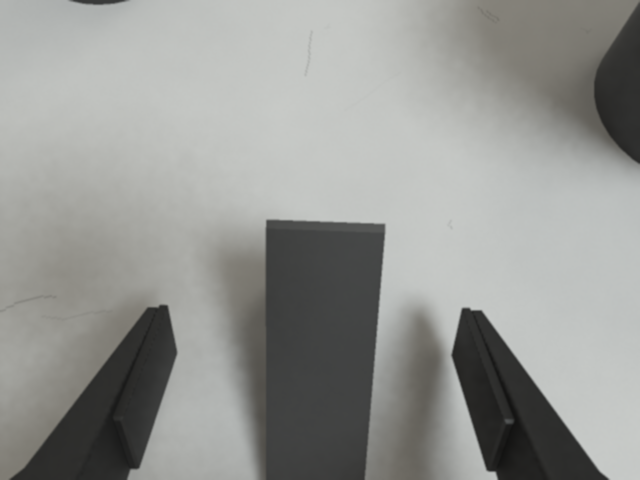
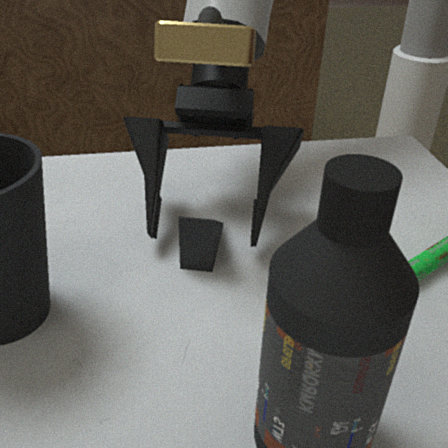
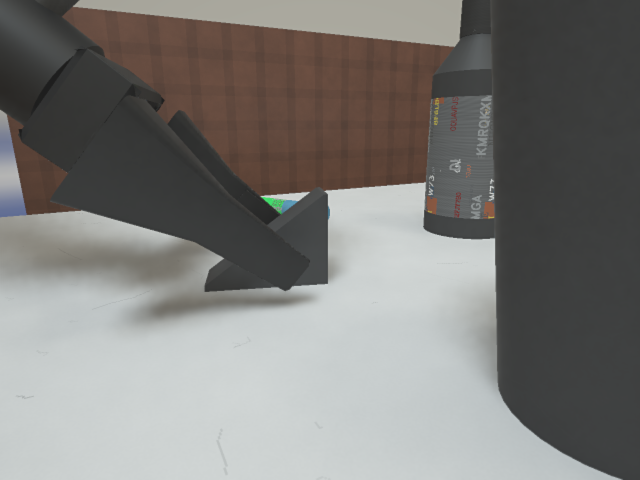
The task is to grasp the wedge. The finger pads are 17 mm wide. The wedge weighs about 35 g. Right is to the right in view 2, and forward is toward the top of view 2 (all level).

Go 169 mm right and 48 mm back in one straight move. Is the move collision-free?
No.
